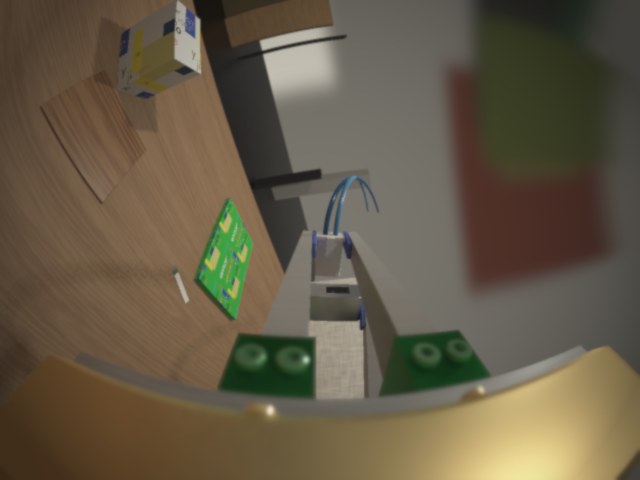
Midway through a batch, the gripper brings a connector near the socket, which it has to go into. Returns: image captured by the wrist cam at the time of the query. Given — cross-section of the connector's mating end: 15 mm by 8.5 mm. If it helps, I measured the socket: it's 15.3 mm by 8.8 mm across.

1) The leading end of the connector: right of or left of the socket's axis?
Left
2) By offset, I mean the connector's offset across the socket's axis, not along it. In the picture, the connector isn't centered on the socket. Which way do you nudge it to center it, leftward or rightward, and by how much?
Rightward, 7.4 mm
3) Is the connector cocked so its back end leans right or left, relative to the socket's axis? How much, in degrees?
Right, 2°
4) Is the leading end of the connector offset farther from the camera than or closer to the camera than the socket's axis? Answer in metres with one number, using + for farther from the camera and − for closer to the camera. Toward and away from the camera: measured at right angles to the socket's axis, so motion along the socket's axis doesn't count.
-0.0006
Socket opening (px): [337, 289]
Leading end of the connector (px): [327, 273]
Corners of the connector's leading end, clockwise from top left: [314, 269], [338, 271], [339, 277], [314, 276]
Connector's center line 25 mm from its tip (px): [330, 235]
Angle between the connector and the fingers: 89°
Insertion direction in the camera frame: [-0.03, 0.95, 0.31]
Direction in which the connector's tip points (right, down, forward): [-0.07, 0.94, 0.32]
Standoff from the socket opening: 0.0115 m
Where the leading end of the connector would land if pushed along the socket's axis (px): [326, 289]
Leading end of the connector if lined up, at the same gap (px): [338, 273]
